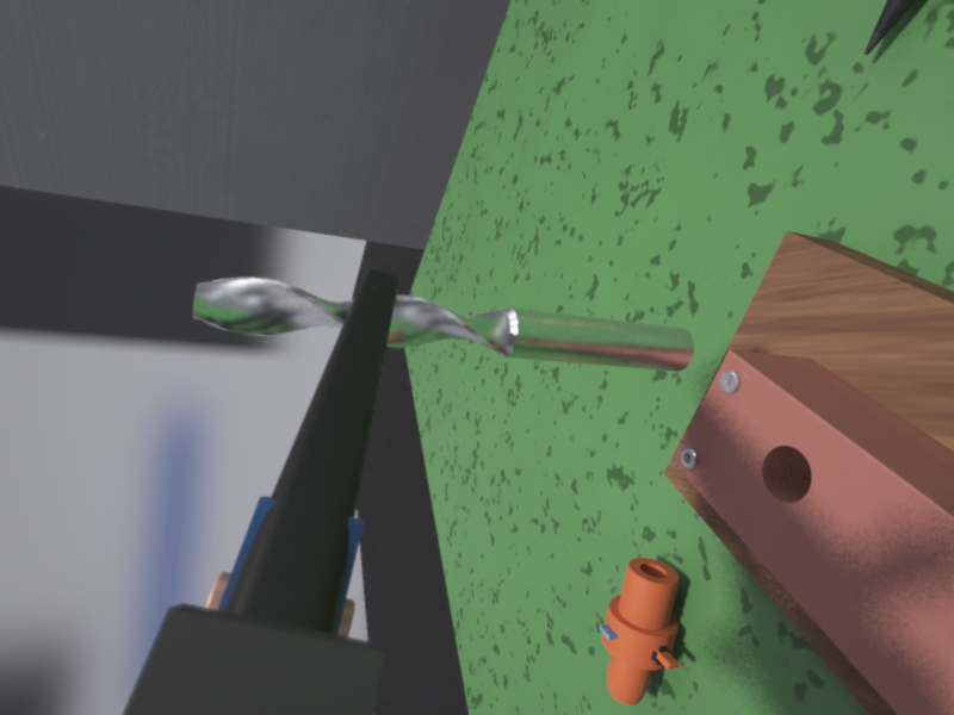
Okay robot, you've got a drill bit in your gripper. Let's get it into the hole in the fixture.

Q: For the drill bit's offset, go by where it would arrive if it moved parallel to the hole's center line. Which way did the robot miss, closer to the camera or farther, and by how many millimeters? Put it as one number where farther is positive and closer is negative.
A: +21.6 mm

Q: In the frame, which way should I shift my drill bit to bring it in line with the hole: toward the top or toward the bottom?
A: bottom
